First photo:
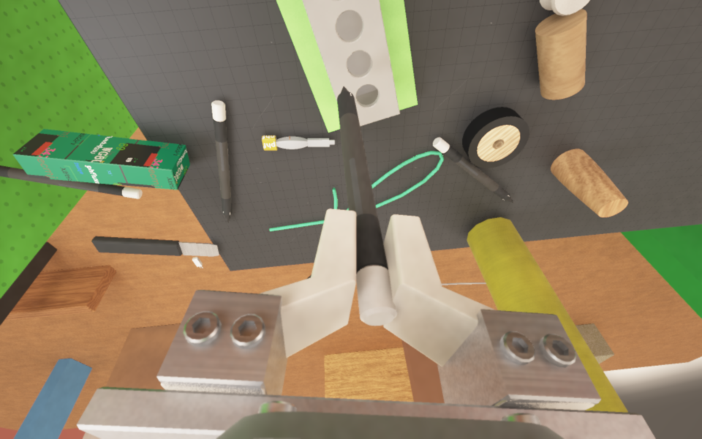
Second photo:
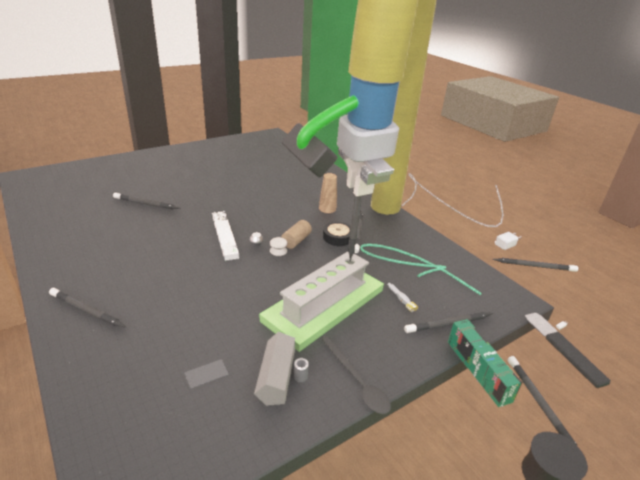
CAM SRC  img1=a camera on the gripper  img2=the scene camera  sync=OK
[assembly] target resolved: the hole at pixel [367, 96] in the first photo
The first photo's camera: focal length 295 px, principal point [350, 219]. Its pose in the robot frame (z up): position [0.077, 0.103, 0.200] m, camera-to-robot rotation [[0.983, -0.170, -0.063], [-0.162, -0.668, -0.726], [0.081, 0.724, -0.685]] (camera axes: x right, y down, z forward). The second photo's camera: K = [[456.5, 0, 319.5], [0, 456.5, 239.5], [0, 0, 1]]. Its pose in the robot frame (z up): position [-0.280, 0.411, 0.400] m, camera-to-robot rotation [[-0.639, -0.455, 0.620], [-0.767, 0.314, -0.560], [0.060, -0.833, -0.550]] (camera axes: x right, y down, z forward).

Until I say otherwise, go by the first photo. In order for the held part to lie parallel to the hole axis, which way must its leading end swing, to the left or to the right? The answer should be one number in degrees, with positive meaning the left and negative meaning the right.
0
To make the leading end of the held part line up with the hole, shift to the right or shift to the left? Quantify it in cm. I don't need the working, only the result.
right, 1.3 cm
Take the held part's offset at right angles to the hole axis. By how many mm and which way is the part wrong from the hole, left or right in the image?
13 mm left
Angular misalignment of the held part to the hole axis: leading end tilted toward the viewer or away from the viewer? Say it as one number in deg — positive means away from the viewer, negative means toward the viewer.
0
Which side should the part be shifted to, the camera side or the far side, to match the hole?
The far side, 16 mm.
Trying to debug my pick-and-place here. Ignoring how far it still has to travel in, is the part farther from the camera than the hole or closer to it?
Closer
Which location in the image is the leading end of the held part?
[343, 86]
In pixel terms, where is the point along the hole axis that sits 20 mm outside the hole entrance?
[371, 111]
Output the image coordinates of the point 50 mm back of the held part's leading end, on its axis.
[350, 132]
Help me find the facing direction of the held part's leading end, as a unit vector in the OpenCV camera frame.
[-0.08, -0.73, 0.68]
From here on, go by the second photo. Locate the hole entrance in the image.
[350, 261]
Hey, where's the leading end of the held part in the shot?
[350, 261]
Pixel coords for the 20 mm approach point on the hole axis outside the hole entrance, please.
[351, 249]
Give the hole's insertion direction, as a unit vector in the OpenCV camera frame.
[-0.06, 0.83, 0.55]
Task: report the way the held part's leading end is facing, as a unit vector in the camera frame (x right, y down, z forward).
[-0.07, 0.83, 0.55]
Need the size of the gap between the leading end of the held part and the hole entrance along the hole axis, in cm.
1.4 cm
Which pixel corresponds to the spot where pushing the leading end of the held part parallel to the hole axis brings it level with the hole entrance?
[349, 269]
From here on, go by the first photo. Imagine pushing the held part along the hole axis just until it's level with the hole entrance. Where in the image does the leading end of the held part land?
[342, 77]
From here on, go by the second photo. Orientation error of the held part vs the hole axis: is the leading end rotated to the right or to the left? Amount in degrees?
0°
